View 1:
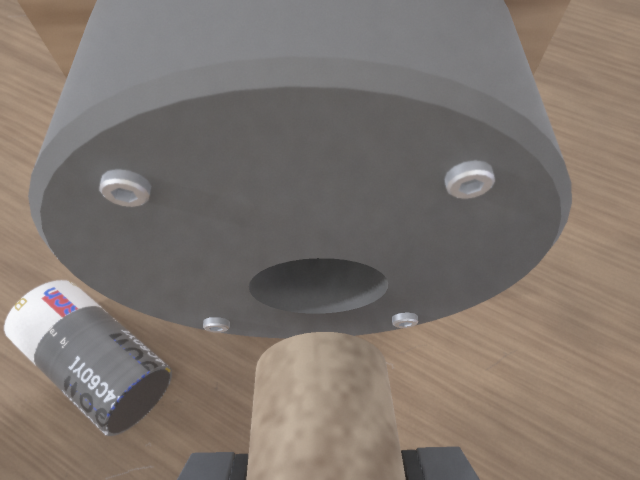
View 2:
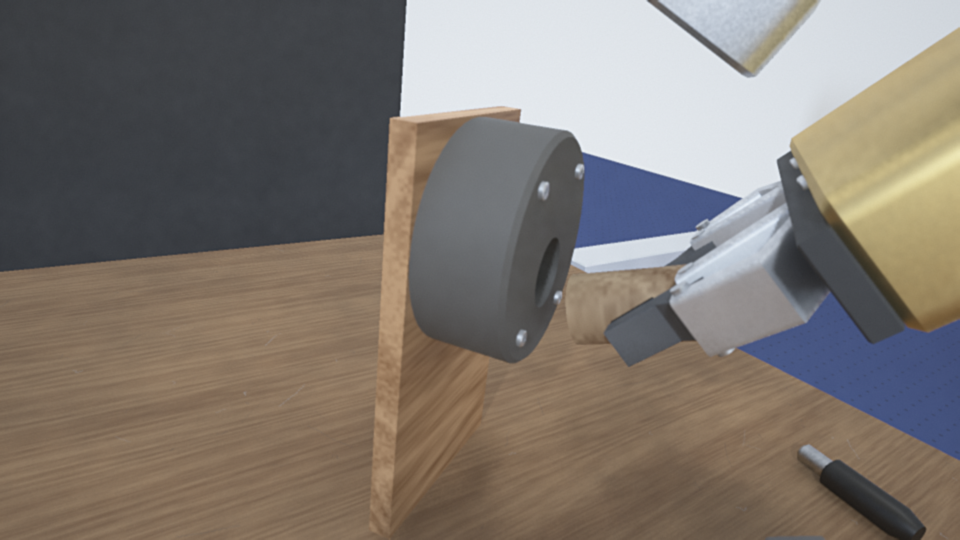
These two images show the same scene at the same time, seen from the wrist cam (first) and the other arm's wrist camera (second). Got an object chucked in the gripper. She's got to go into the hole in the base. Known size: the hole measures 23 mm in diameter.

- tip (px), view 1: [321, 371]
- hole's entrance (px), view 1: [318, 289]
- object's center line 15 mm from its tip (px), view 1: [325, 461]
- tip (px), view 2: [576, 309]
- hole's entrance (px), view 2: [547, 272]
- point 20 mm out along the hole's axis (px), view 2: [609, 288]
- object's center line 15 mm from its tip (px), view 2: [624, 306]
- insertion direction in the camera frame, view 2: [-0.91, -0.24, 0.35]
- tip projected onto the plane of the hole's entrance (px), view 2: [543, 300]
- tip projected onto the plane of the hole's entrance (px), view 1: [320, 310]
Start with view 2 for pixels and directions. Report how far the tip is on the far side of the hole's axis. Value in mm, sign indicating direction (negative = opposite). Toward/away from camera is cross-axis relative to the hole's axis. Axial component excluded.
4
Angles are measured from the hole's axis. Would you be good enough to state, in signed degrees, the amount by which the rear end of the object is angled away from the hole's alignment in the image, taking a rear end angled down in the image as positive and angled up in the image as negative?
-18°
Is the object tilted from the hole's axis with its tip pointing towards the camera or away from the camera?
away
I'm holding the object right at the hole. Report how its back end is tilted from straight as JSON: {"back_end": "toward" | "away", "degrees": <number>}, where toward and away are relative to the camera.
{"back_end": "toward", "degrees": 7}
